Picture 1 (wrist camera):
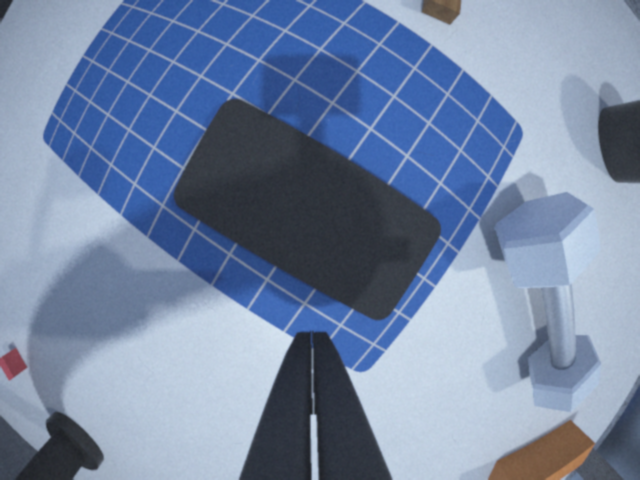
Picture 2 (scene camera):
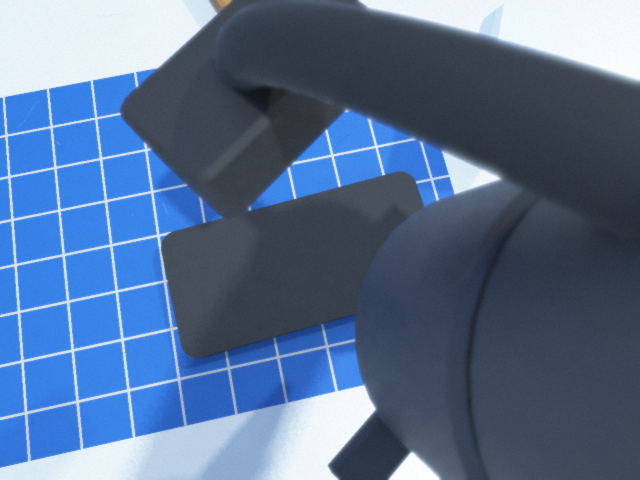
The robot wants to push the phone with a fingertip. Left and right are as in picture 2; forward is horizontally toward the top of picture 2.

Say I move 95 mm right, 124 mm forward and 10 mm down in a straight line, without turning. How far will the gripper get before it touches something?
About 128 mm
